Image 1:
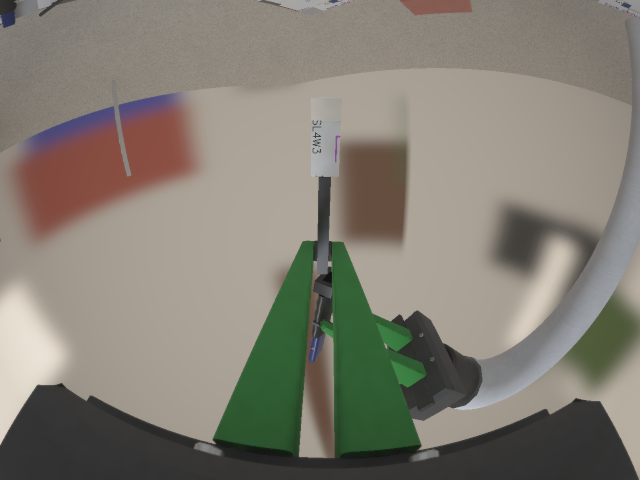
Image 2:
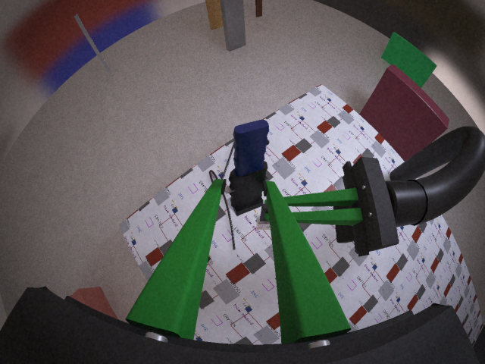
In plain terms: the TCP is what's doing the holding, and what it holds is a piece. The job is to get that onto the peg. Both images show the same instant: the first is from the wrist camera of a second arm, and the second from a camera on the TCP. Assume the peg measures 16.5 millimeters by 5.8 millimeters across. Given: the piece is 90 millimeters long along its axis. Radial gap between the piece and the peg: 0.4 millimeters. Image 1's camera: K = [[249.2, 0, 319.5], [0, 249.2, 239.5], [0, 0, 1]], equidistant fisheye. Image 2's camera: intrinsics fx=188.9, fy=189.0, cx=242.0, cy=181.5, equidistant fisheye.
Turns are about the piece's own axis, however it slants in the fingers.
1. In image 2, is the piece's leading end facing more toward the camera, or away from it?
Away
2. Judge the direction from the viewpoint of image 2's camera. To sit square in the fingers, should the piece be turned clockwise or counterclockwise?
Clockwise
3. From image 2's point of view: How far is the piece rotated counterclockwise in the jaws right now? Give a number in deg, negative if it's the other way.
26
